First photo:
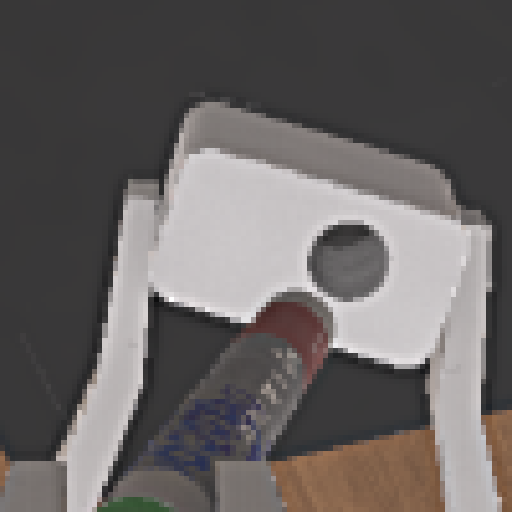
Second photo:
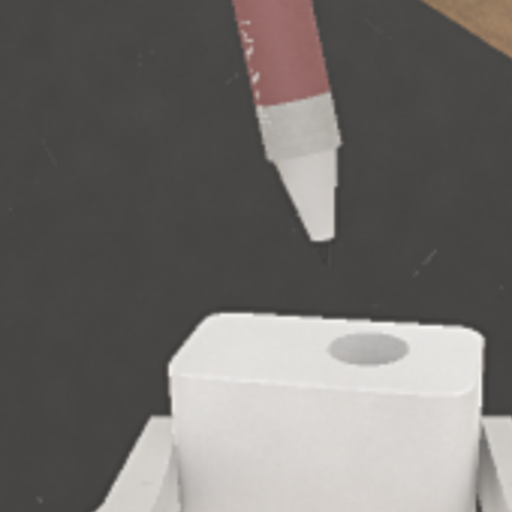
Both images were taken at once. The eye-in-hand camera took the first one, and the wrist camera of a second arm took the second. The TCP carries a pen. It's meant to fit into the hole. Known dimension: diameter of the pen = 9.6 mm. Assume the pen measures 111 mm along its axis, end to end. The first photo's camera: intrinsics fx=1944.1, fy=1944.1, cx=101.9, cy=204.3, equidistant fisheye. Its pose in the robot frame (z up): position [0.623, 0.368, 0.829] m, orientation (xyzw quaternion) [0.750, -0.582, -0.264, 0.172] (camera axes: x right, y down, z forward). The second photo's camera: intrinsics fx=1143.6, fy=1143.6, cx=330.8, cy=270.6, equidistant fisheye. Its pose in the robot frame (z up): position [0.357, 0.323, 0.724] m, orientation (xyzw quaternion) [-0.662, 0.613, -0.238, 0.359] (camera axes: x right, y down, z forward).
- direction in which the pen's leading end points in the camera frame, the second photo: [0.20, 0.95, 0.23]
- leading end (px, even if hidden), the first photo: [313, 302]
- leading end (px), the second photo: [329, 266]
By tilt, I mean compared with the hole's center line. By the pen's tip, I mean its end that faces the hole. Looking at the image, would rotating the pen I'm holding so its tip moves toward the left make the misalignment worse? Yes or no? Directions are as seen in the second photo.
No
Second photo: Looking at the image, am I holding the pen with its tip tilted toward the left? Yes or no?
No
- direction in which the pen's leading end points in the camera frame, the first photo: [0.24, -0.15, 0.96]
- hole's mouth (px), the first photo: [349, 262]
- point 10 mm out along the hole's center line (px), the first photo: [353, 285]
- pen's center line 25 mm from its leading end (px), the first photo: [283, 345]
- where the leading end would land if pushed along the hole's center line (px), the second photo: [330, 355]
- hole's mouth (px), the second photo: [368, 348]
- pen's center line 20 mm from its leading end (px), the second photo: [296, 116]
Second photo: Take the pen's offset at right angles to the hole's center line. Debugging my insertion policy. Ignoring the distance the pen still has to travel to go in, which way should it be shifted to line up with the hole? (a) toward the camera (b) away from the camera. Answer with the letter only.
b
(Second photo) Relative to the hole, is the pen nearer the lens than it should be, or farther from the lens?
Nearer
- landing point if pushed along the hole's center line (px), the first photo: [309, 272]
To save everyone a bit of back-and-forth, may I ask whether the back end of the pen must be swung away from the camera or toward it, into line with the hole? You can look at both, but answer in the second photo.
Toward
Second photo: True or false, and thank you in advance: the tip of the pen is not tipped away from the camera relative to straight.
True
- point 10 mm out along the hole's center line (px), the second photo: [368, 279]
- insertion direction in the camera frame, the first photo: [0.06, -0.28, 0.96]
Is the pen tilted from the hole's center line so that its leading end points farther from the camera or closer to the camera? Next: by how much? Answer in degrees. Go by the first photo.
9° farther
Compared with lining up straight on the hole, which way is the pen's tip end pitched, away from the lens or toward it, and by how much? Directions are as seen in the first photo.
Away from the lens, 9°
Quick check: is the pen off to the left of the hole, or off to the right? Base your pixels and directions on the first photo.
It's off to the left.
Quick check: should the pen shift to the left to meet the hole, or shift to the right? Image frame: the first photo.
It should shift to the right.
